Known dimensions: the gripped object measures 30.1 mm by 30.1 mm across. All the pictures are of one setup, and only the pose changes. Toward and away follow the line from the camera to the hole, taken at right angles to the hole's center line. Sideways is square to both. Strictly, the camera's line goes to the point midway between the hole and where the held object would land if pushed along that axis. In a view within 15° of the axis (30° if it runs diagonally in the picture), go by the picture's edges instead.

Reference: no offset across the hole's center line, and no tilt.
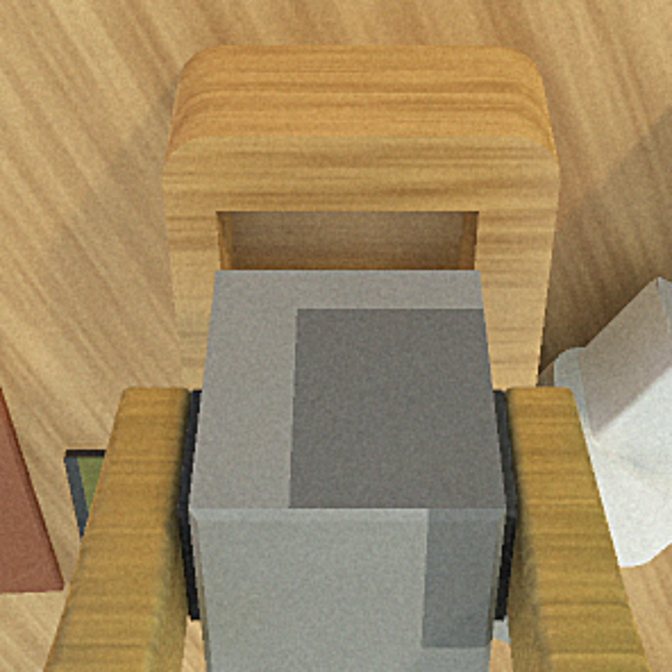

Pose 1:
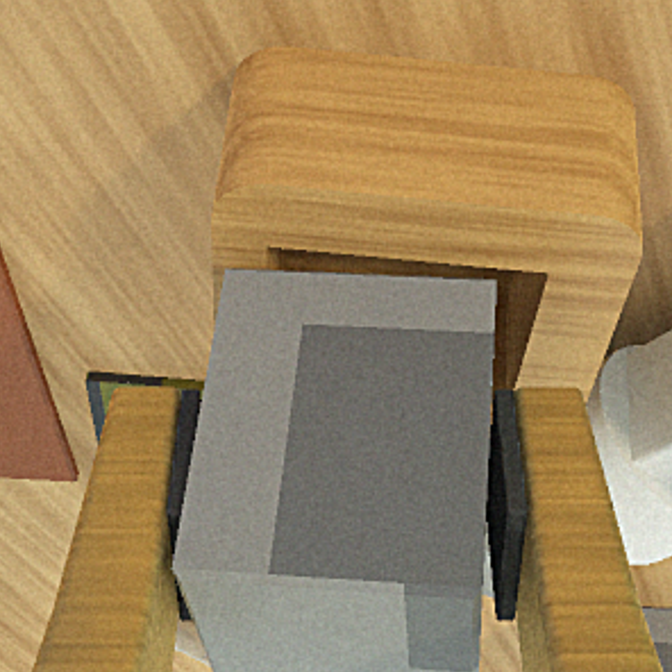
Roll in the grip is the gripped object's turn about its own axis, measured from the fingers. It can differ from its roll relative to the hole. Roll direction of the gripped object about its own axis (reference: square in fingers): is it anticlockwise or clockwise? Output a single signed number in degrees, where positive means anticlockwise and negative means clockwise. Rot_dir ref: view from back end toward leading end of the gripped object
4
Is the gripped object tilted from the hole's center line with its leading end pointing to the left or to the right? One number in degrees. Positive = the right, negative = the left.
1
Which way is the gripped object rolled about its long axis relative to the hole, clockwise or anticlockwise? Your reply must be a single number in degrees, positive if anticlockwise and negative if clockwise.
7

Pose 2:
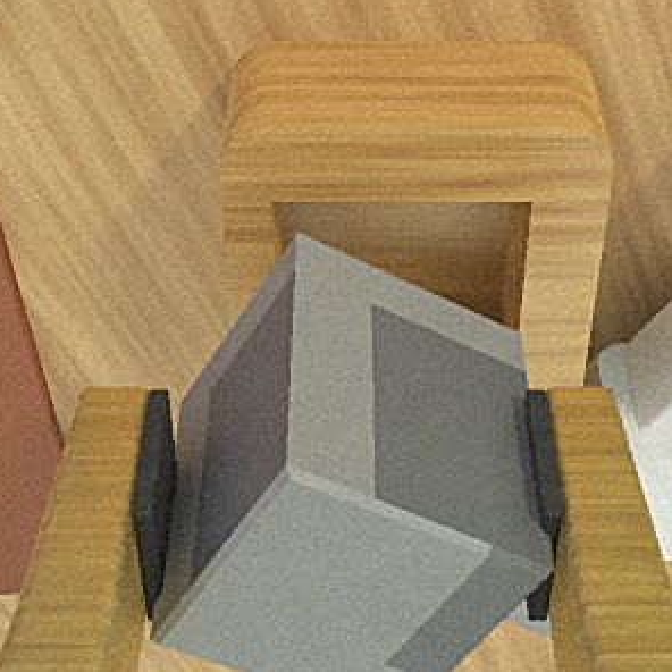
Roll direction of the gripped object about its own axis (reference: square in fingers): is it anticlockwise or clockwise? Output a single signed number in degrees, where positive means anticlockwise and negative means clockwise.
-30
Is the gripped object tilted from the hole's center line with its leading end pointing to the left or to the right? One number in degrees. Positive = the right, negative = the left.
0
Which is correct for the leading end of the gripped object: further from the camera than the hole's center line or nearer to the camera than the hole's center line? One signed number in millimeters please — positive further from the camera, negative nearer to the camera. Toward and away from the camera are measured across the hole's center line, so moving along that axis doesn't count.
-0.2
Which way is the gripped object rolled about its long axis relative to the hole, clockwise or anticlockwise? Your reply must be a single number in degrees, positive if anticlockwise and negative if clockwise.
-30

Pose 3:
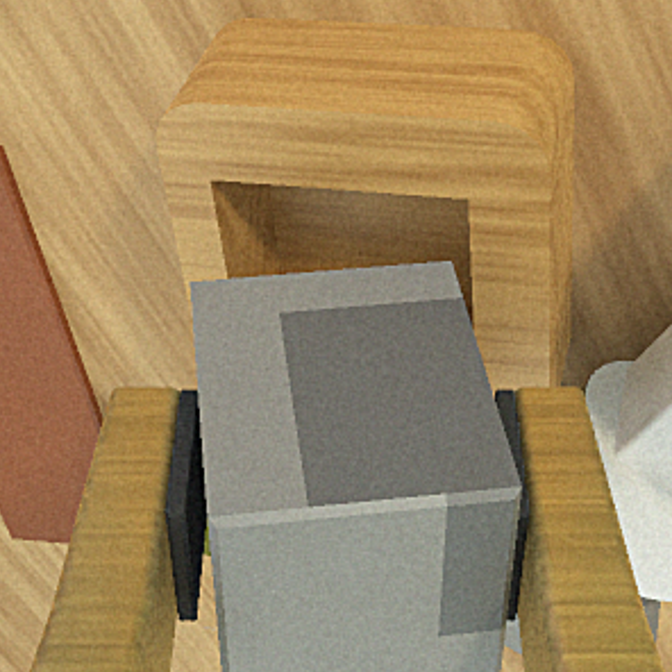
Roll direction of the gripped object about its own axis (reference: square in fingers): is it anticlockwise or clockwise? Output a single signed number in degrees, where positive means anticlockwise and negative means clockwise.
0
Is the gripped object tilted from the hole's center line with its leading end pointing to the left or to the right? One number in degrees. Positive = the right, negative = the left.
-21
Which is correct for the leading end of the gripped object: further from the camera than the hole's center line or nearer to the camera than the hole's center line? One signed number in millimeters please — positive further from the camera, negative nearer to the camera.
4.4
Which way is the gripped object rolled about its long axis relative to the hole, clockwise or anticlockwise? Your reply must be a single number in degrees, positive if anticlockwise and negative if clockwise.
-5

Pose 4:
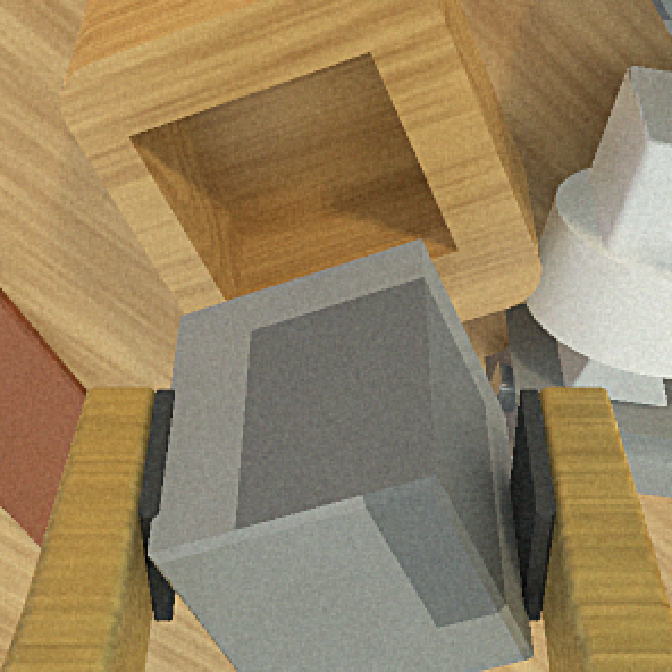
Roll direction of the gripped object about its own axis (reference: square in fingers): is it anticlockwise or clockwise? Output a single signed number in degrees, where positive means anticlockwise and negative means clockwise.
22
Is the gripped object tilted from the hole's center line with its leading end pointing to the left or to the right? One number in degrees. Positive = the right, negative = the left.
0
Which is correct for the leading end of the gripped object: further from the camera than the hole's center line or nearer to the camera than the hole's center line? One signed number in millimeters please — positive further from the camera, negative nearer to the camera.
12.5
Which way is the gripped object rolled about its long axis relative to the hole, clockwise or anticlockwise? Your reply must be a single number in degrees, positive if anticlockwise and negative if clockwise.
0

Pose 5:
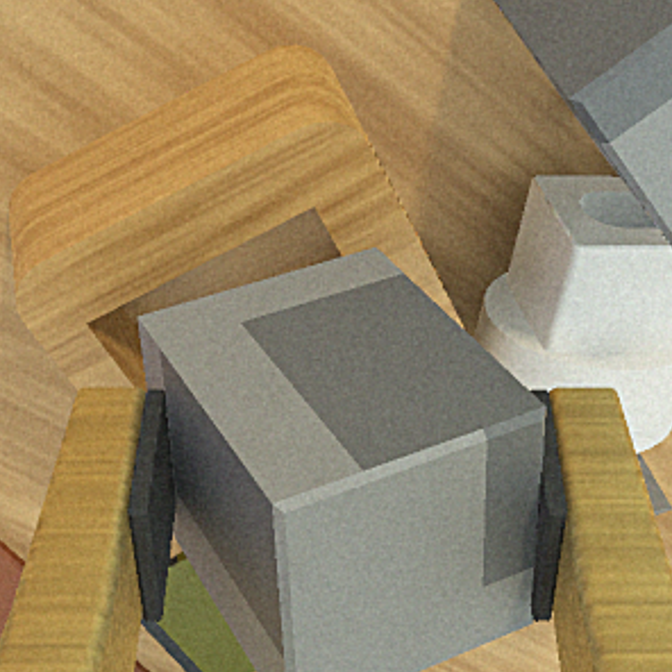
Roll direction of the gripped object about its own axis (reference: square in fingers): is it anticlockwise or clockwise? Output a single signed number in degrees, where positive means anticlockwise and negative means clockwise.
2
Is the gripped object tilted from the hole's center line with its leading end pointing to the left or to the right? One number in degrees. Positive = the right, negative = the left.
-15
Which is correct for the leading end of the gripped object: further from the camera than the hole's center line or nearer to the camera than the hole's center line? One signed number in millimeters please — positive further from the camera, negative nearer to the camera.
-3.0
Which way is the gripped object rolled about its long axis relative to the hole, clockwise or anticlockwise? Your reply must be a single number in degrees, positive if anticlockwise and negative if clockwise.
-24

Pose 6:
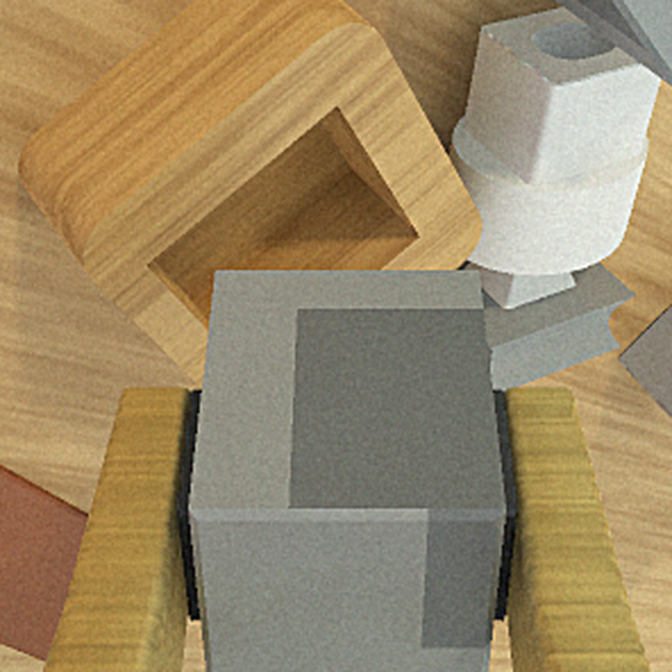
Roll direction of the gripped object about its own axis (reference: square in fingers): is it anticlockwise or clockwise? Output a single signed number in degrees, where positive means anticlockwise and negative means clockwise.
0
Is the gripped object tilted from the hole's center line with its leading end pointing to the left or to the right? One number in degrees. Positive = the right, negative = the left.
26
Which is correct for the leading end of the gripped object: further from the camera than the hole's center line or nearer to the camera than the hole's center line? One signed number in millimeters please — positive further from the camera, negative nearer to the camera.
-5.0
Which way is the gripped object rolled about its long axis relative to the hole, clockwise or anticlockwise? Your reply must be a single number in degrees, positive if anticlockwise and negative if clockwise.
-27

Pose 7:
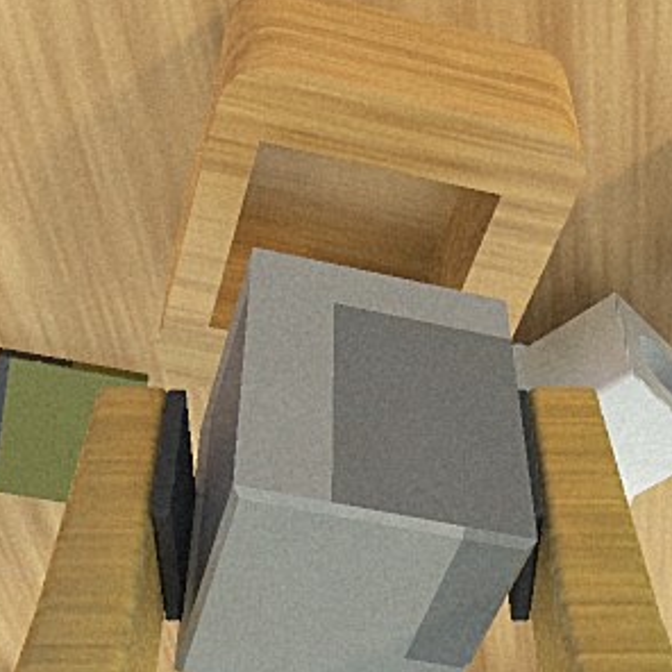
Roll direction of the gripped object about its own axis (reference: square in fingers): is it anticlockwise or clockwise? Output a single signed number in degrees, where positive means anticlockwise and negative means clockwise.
-15
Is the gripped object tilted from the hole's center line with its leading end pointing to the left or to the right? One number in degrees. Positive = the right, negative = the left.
0
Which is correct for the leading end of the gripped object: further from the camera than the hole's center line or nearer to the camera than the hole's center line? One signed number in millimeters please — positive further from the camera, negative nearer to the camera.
0.1
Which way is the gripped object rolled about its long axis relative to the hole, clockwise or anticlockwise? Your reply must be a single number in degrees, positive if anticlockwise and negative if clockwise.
0
